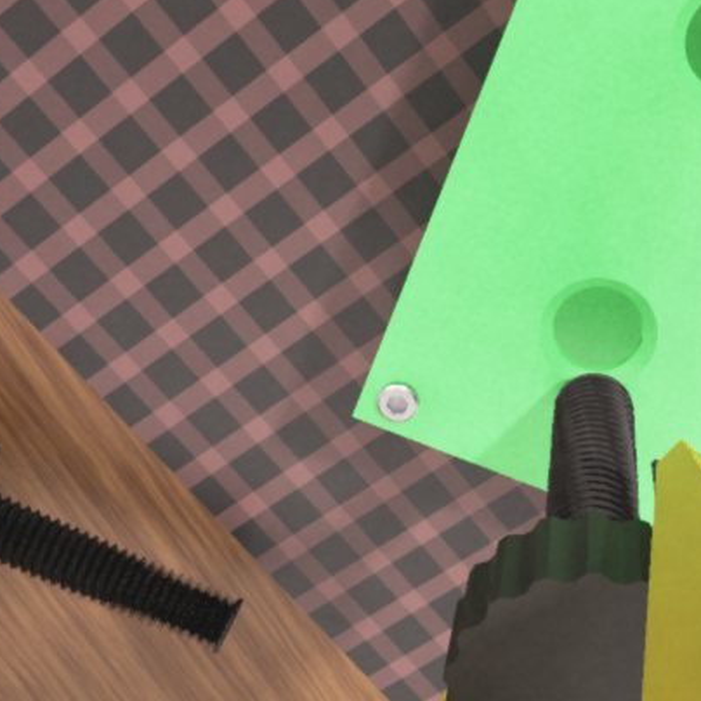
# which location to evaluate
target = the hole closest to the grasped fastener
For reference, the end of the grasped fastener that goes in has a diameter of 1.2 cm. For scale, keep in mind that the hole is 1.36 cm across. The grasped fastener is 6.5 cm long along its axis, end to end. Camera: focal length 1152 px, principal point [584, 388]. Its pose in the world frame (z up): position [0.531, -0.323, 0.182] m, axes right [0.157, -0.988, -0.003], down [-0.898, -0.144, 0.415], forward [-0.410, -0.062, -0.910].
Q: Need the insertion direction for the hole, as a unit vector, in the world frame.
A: [0.00, 0.00, -1.00]
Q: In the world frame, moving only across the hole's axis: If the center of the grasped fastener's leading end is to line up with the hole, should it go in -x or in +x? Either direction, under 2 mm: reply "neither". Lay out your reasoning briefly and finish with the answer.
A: Move right ≈ 0.8 mm, along [0.17, -0.98, 0.00]
Move away from the camera ≈ -10.3 mm, along [-0.98, -0.17, 0.00]
x: 0.8 × 0.17 + -10.3 × -0.98 = 10.2 mm
Final answer: +x
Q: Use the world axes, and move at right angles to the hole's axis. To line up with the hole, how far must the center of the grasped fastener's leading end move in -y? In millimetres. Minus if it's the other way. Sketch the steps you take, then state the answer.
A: Move right ≈ 0.8 mm, along [0.17, -0.98, 0.00]
Move away from the camera ≈ -10.3 mm, along [-0.98, -0.17, 0.00]
y: 0.8 × -0.98 + -10.3 × -0.17 = 1.0 mm
Final answer: -1.0
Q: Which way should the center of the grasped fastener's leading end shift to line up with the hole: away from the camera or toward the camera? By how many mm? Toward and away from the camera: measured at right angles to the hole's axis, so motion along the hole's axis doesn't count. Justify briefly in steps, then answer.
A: Leading end at [593, 407], hole at [598, 334]
Gap along the axis ≈ 3.3 mm
Pushed straight in, it lands at [593, 398]
Its miss has a component of 63.5 px away from the camera
Scale that way ≈ 6.17 px/mm
Offset = 63.5 / 6.17 = 10.3 mm
Final answer: 10.3 mm toward
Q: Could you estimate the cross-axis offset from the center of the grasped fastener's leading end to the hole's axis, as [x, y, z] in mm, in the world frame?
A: [10.3, 1.0, 0.0]
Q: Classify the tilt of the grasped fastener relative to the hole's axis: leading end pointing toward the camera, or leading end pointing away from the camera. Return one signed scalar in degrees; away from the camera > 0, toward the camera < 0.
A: 0
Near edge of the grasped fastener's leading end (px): [593, 371]
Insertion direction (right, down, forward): [0.00, -0.41, 0.91]
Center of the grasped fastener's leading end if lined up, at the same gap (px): [598, 343]
